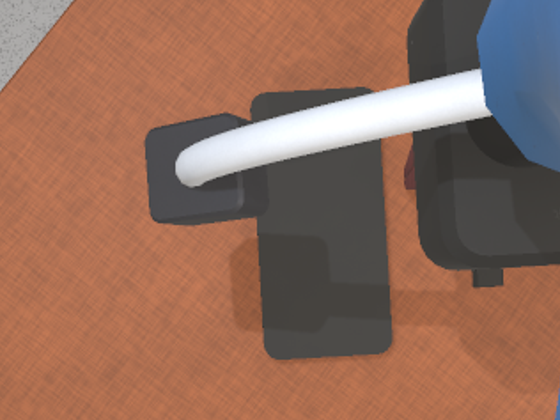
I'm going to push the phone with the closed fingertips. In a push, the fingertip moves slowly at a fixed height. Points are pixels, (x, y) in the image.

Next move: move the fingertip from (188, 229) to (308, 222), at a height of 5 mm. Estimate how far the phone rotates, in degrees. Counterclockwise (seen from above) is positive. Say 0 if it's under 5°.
0
